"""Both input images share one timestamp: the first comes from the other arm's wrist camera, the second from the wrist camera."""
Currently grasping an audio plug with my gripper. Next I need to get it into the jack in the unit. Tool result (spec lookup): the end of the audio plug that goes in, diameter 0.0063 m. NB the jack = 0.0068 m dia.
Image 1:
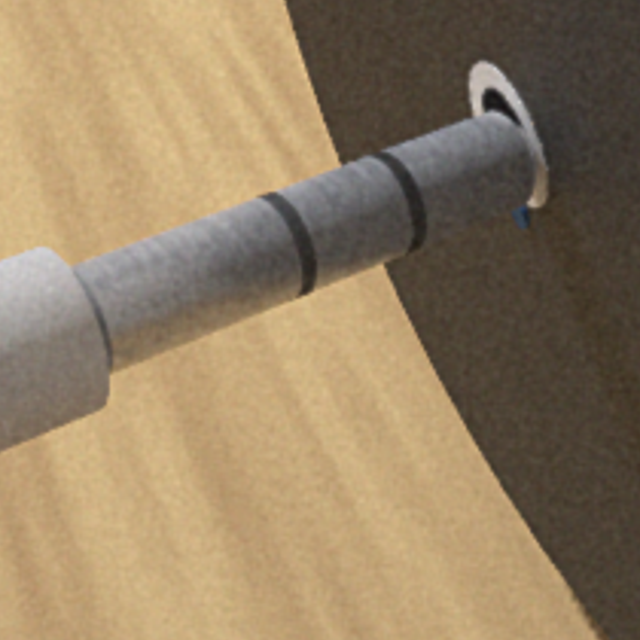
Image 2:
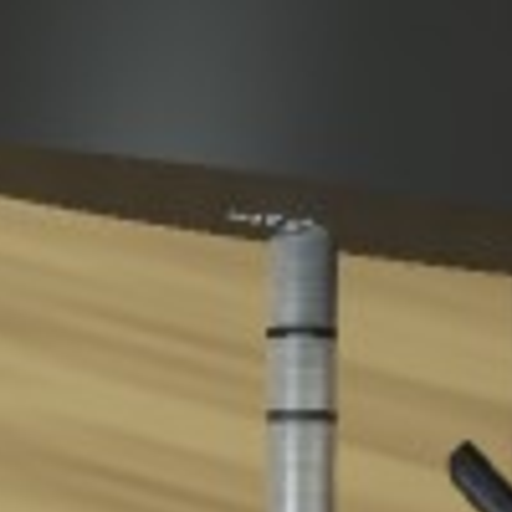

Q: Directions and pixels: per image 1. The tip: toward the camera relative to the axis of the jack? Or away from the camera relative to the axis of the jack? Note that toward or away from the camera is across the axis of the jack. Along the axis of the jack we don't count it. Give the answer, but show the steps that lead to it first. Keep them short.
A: Image 1: tip at (516, 154), jack at (508, 135)
Image 2: tip at (302, 232), jack at (279, 222)
Let g be the gap along the axis, d the offset away from image 1's camera, and s the offset downward in image 1
s ≈ 1.4 mm
In image 1 it looks 0.0 mm out along the axis: 0.95 g + 0.33 d = 0.0
In image 2 it looks 2.2 mm across the axis (right is positive): -0.8 d + 0.6 s = 2.2
Solving: g = 0.6 mm, d = -1.7 mm
Final answer: toward

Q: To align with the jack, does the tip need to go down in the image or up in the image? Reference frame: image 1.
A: up

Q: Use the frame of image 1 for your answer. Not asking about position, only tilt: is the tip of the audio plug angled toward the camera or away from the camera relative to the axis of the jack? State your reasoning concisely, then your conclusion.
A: If it were straight, the audio plug would be seen about 71° from end-on
It's seen about 59° from end-on
Its tail end leans 71 - 59 = 12° toward the camera, so its tip points away from the camera
Final answer: away
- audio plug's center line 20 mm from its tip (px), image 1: (233, 264)
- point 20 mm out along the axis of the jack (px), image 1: (215, 262)
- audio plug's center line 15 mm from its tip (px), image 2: (301, 395)
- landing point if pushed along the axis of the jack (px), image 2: (303, 225)
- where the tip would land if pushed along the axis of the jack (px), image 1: (525, 151)

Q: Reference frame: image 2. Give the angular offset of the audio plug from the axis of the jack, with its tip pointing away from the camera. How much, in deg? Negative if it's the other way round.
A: 9

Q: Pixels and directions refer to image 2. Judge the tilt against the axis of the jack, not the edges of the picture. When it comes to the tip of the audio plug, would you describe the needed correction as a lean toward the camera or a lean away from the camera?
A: Toward
